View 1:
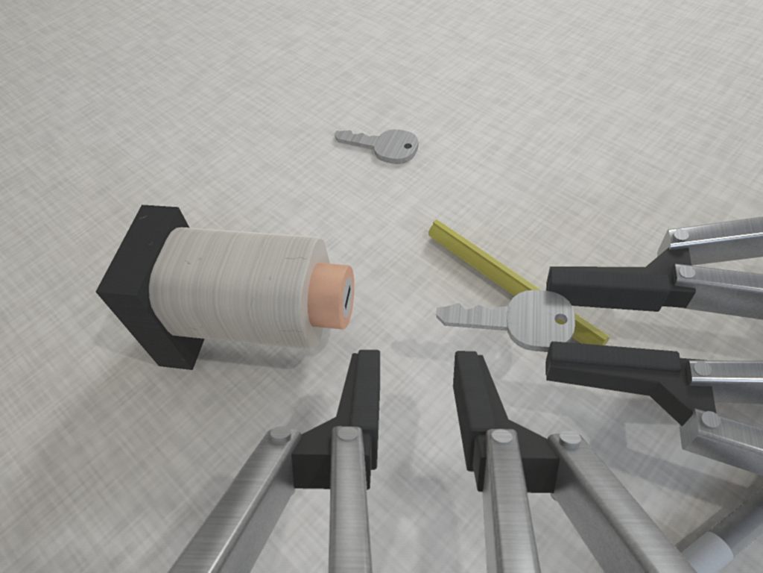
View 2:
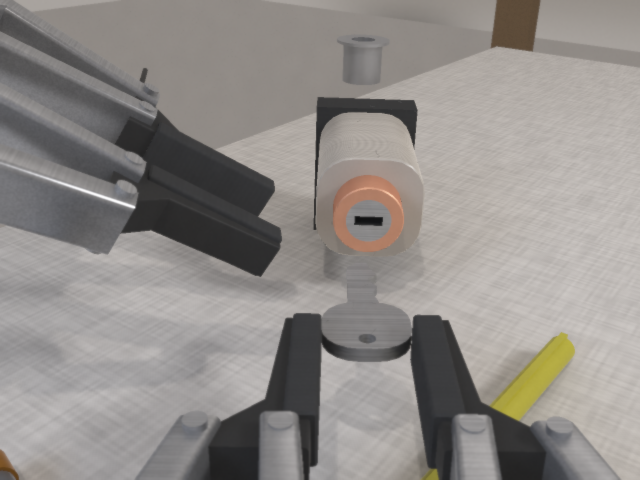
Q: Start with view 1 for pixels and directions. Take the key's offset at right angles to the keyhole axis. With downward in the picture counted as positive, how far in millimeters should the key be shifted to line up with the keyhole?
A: -2.5 mm
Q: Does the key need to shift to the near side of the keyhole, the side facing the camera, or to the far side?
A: far
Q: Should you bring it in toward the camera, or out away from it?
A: Out away from it
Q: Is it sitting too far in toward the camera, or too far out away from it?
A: Too far in toward the camera
